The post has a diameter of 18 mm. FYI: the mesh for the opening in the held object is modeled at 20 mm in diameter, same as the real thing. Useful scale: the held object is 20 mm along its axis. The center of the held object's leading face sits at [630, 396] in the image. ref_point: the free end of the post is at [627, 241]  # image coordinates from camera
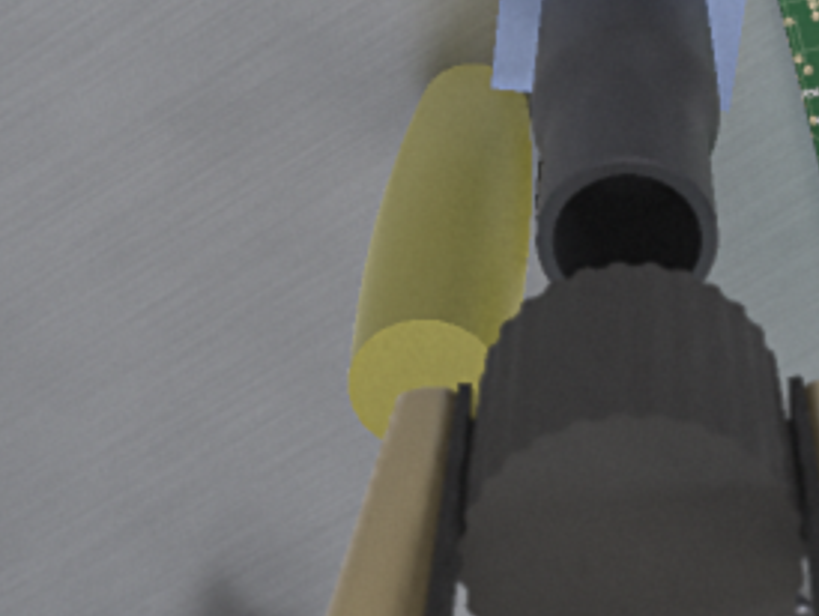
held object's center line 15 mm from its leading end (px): [631, 515]
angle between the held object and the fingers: 0°
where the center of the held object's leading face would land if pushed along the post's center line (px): [628, 233]
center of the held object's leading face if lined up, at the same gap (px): [629, 406]
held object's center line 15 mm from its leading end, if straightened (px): [631, 516]

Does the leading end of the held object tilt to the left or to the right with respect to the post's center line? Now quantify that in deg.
0°

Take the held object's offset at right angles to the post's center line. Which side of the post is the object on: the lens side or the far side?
the lens side

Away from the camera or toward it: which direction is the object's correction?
Away from the camera.
